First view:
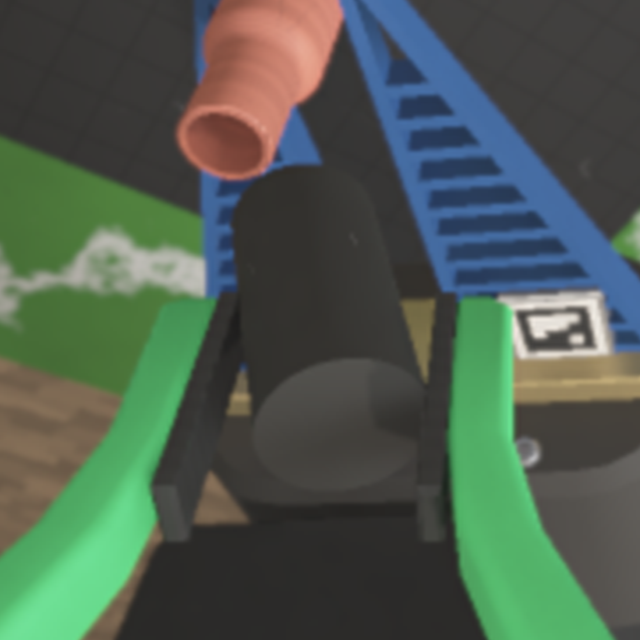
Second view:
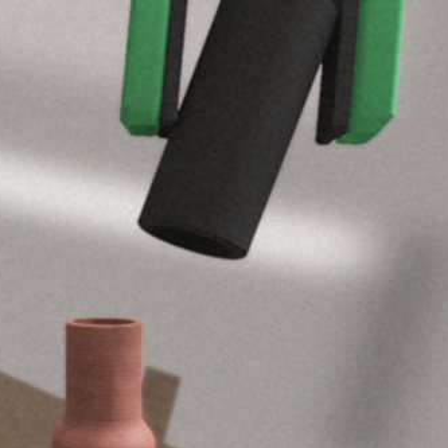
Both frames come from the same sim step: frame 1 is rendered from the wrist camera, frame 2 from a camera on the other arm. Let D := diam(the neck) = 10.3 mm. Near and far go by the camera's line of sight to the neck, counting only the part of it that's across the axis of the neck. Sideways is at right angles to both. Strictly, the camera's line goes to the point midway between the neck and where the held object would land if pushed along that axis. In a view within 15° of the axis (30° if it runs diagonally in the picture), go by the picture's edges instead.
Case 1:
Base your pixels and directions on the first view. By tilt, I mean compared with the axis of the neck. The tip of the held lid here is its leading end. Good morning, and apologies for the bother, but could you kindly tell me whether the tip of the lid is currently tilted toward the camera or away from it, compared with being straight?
Away

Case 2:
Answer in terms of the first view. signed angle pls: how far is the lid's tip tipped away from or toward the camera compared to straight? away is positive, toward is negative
+16.0°

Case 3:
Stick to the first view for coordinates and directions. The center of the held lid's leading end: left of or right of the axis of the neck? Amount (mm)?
right, 10.2 mm

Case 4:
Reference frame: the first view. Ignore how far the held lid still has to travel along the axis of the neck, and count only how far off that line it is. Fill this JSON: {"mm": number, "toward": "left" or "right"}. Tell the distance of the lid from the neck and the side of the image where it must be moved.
{"mm": 10.2, "toward": "left"}

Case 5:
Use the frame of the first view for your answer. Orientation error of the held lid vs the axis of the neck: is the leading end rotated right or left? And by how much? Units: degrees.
left, 14.5 degrees

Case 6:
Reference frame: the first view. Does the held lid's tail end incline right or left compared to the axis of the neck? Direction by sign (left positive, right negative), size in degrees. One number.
-14.5
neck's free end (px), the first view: (225, 144)
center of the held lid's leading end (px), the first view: (303, 222)
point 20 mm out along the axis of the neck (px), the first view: (168, 275)
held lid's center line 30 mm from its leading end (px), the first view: (343, 423)
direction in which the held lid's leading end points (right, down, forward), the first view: [-0.26, -0.57, 0.78]
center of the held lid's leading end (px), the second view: (189, 241)
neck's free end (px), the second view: (103, 321)
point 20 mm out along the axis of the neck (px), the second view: (105, 169)
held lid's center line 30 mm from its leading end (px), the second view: (274, 17)
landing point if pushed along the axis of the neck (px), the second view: (187, 323)
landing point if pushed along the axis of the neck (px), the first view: (325, 156)
